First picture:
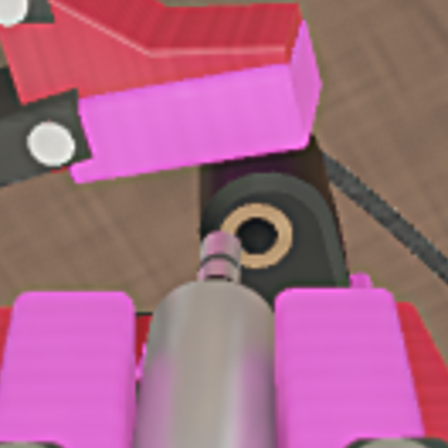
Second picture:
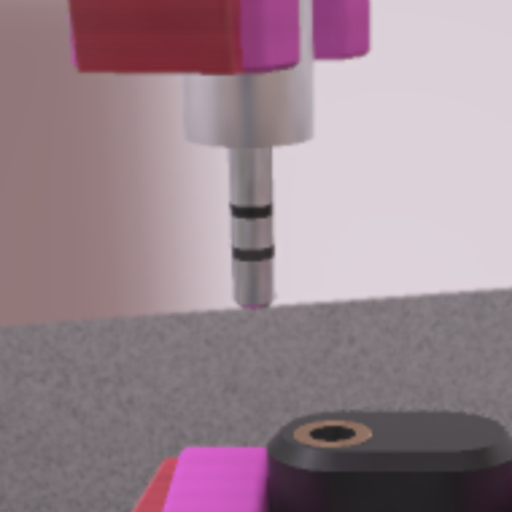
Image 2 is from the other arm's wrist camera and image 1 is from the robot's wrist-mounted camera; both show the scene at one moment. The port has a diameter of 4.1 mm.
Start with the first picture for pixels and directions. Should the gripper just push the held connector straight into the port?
No. Tilt the held connector's rear end 3.6 degrees right, pivoting on its tip. Shift the held connector 3.2 mm right and 5.7 mm away from the camera. Then slide it straight in.
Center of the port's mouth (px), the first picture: (256,235)
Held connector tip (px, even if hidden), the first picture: (221,246)
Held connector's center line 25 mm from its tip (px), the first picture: (206,419)
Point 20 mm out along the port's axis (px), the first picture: (265,350)
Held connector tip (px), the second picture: (254,304)
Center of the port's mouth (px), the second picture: (332,434)
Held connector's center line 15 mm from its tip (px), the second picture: (249,123)
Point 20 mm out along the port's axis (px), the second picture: (329,205)
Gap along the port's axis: 12.0 mm
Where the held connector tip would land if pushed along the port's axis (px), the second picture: (258,441)
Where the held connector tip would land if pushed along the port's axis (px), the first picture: (219,184)
